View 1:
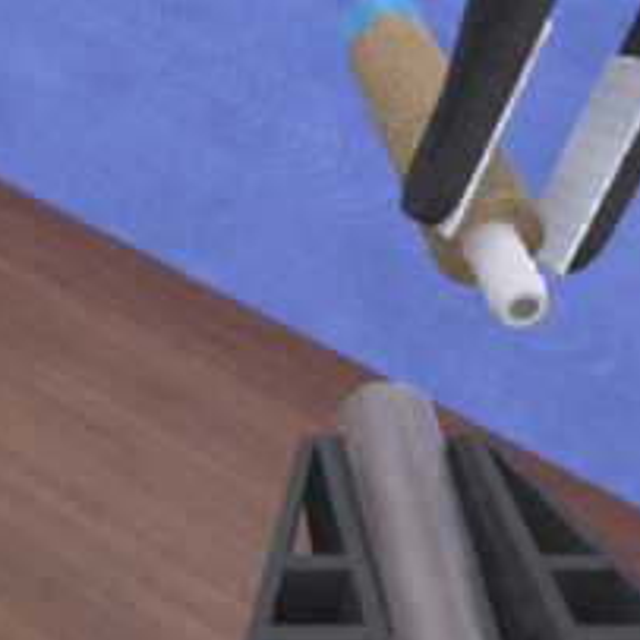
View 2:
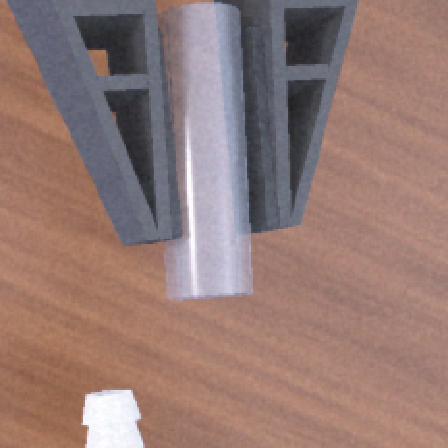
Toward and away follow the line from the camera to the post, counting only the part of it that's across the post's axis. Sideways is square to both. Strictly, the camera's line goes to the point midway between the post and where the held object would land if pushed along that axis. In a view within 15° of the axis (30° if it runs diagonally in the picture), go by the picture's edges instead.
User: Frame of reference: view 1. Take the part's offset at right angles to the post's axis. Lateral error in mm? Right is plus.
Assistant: -20.4 mm
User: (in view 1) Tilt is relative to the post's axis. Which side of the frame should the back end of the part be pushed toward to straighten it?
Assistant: Right
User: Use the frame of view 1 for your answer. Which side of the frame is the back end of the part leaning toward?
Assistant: Left
